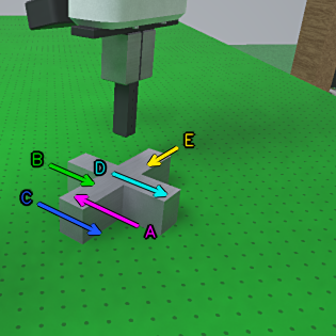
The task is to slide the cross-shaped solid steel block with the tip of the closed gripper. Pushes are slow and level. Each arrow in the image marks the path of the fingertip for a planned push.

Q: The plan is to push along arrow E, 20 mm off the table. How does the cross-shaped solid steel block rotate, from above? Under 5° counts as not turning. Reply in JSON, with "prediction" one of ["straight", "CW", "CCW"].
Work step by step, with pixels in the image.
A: The push goes from (176, 148) to (149, 164).
In the image, it goes mostly left.
The center of mass is at (119, 190). Projected to the push's height, it's at (120, 181).
The push's line passes through the center of mass.
Pushing left, through the center of mass, slides it with almost no turn.
Answer: {"prediction": "straight"}
